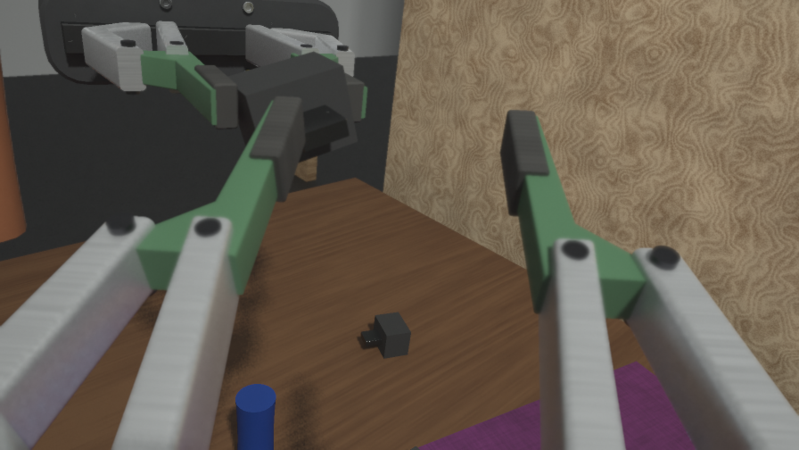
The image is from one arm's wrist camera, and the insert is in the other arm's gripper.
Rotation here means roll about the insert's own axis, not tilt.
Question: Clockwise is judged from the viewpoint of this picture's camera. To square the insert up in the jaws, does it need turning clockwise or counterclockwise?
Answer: Clockwise
